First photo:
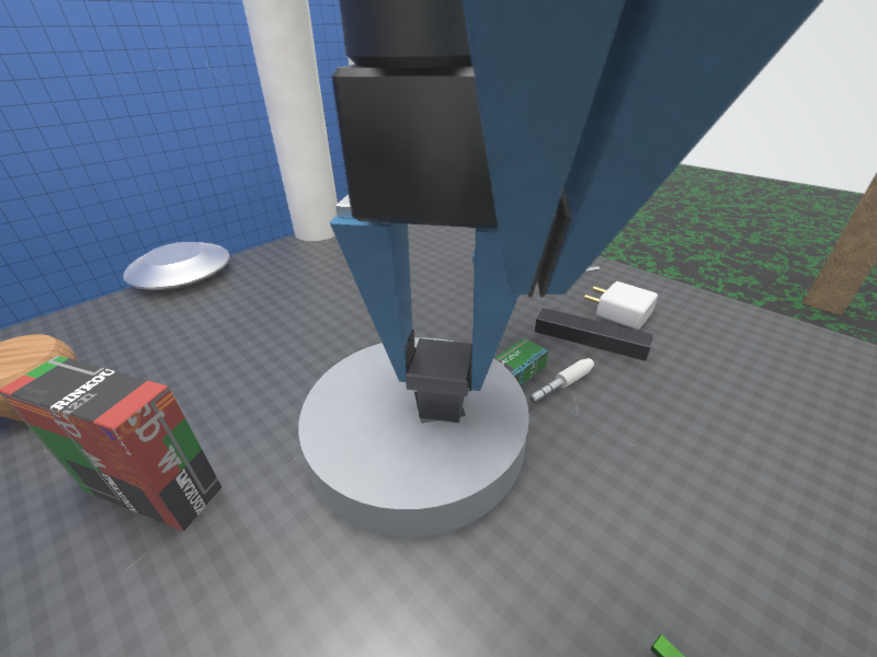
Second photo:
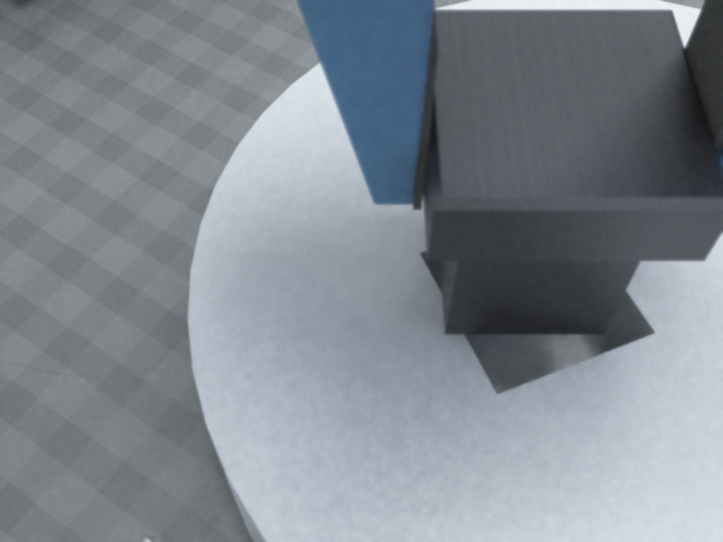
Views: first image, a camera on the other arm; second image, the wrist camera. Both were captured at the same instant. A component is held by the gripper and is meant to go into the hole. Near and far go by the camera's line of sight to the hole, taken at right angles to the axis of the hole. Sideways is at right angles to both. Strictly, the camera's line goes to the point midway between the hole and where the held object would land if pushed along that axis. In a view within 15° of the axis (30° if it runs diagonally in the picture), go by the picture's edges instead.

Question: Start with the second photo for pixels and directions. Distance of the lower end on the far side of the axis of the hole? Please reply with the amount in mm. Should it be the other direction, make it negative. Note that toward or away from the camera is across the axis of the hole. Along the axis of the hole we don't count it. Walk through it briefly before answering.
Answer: The second photo: lower end at [515, 268], hole at [533, 291]
The first photo: lower end at [442, 405], hole at [439, 403]
Let g be the gap along the axis, d the offset away from the second photo's camera, and s the offset to the right in the second photo
s ≈ -3.7 mm
In the second photo it looks 2.6 mm out along the axis: 0.56 g + 0.83 d + 0.02 s = 2.6
In the first photo it looks -1.4 mm out along the axis: 0.7 g - 0.6 d + 0.38 s = -1.4
Solving: g = 1.8 mm, d = 2.0 mm
Answer: 2.0

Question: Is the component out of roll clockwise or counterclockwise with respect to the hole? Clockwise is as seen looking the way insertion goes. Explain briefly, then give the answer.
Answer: Across its lower end, its midline runs from [440, 268] to [591, 268]
Matched to the hole, that would run from [447, 292] to [581, 245]
So it's rolled about 22° clockwise
Answer: clockwise
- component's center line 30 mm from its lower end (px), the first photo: [441, 367]
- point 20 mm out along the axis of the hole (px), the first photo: [438, 379]
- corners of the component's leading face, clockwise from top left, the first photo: [427, 389], [464, 394], [459, 423], [419, 417]
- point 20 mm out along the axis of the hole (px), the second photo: [560, 213]
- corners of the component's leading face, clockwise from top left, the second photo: [436, 208], [580, 208], [603, 334], [444, 334]
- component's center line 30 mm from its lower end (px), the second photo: [553, 136]
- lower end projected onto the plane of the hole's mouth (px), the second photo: [513, 274]
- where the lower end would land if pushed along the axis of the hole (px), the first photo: [442, 407]
